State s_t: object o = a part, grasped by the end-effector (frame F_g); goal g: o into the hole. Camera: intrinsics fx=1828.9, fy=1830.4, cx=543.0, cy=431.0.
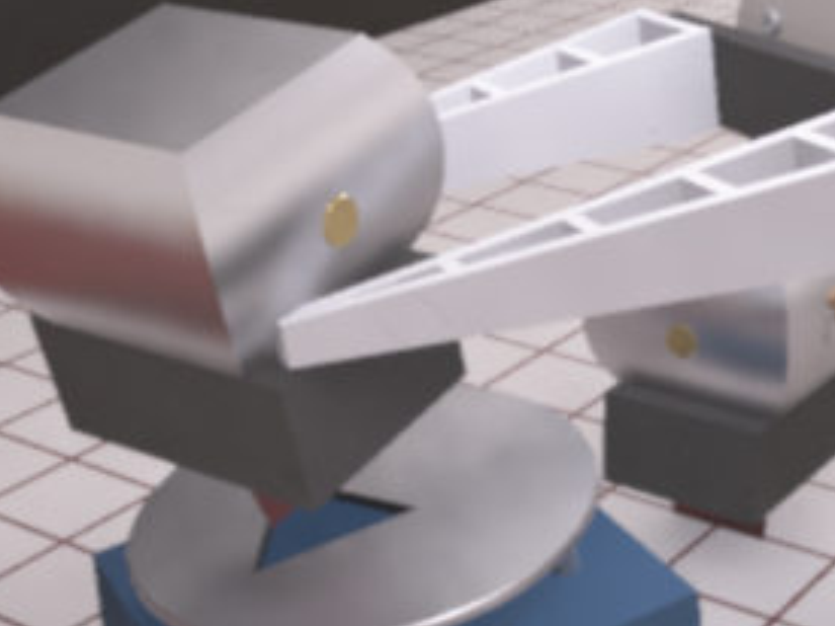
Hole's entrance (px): x=316, y=517
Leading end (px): x=288, y=476
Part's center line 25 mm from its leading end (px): x=255, y=362
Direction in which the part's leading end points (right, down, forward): [0.15, 0.80, 0.58]
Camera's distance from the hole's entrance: 34.3 cm
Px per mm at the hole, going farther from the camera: 2.8
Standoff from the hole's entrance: 11 mm
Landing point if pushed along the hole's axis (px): x=301, y=527
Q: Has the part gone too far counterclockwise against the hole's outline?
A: Yes
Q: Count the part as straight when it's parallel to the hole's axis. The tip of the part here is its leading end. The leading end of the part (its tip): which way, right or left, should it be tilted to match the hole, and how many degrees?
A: Left, 2.2°
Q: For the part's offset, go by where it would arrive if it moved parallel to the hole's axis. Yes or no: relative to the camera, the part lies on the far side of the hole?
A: No
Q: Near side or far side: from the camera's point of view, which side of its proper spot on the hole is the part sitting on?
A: Near side
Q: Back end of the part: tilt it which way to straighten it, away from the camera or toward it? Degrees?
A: Away from the camera, 5.2°
